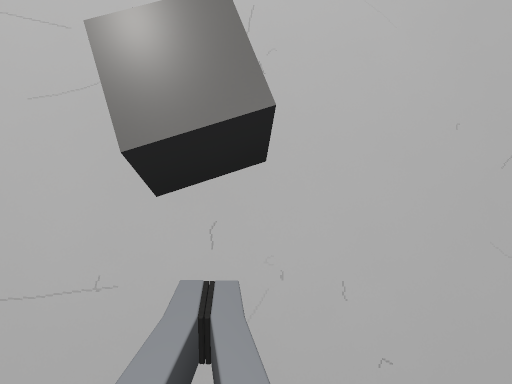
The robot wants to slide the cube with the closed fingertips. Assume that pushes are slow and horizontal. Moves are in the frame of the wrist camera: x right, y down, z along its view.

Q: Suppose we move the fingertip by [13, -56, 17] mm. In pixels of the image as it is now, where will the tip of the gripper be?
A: [250, 137]

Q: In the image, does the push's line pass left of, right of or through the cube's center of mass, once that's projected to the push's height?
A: Right of it

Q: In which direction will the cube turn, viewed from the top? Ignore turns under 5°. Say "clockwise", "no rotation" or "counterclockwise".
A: counterclockwise

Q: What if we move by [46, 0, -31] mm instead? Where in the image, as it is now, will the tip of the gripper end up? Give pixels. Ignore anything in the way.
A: [386, 339]

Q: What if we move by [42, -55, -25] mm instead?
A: [362, 116]
